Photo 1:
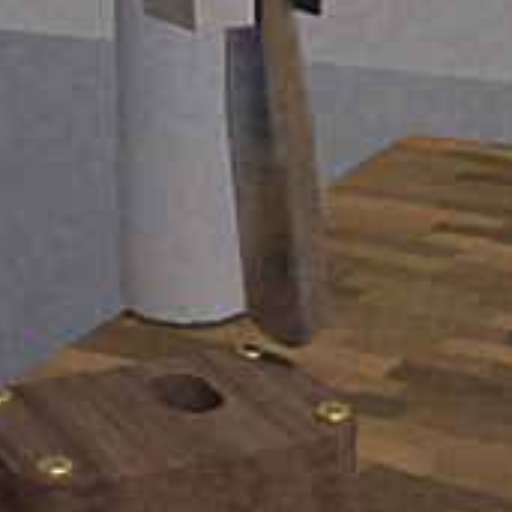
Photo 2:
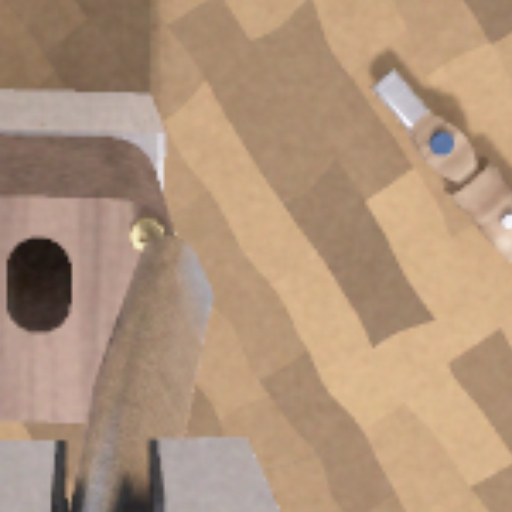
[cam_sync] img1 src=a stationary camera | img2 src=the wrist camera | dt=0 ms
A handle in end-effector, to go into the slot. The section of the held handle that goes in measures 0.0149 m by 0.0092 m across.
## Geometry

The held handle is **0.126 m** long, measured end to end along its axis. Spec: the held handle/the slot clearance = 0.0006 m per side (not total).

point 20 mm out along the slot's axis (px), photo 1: [185, 279]

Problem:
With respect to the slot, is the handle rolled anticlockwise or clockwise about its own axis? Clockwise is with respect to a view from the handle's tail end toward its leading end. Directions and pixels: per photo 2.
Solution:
anticlockwise
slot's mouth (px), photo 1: [185, 392]

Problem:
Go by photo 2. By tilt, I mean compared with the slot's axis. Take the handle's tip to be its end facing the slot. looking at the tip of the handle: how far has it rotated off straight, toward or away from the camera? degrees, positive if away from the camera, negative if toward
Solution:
-7°

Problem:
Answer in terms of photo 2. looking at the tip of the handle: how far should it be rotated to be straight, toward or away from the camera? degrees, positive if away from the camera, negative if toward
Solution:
+7°
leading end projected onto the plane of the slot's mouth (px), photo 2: [176, 260]
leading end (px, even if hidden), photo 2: [178, 269]
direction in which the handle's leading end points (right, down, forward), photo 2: [0.17, -0.49, 0.85]
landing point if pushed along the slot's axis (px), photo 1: [288, 361]
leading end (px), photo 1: [289, 336]

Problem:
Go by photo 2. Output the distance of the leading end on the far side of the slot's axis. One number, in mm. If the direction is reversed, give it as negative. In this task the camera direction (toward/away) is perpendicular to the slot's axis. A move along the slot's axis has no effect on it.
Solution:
-2.2

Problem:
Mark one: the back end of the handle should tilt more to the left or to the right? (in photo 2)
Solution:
right
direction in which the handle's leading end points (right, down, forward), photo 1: [0.16, 0.86, 0.49]
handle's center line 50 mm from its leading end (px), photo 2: [130, 442]
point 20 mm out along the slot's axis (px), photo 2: [34, 327]
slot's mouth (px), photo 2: [38, 286]

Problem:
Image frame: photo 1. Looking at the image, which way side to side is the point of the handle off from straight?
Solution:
Right

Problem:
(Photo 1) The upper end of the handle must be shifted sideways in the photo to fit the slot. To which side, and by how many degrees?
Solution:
Right, 6°
